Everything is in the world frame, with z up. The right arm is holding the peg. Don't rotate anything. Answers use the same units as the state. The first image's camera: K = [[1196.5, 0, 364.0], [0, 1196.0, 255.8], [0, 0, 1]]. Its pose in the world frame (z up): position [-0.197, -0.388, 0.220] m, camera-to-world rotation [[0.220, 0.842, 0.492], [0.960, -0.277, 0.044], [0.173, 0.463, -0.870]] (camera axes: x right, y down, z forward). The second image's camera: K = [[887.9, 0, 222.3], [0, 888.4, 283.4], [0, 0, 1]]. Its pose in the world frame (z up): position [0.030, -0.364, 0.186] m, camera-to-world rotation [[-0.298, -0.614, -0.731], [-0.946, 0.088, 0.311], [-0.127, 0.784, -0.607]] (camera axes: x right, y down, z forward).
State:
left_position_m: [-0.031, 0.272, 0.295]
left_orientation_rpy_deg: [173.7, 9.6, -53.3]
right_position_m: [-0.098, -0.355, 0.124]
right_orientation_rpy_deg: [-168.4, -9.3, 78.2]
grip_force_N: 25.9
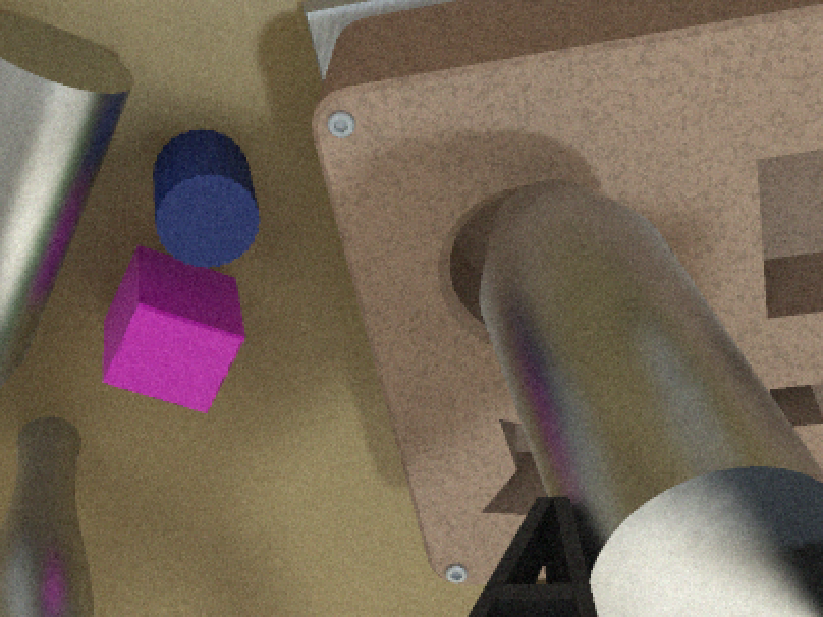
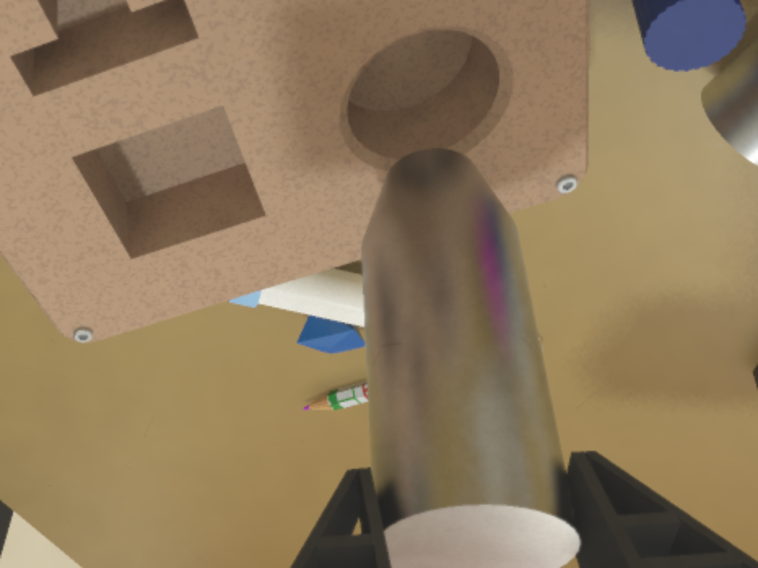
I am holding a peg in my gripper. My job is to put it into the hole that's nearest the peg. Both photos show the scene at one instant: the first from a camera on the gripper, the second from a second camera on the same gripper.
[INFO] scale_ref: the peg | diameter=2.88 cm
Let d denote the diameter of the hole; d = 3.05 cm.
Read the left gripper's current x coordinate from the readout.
-0.031
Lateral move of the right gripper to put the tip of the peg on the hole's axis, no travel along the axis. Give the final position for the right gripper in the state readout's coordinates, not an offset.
[-0.085, -0.358, 0.123]
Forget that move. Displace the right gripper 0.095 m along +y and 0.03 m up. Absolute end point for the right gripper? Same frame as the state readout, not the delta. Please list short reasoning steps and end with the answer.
Now at [-0.098, -0.355, 0.124]
Move by [0.000, 0.095, 0.030]
x: -0.098 + 0.000 = -0.098
y: -0.355 + 0.095 = -0.260
z: 0.124 + 0.030 = 0.154
=> [-0.098, -0.260, 0.154]
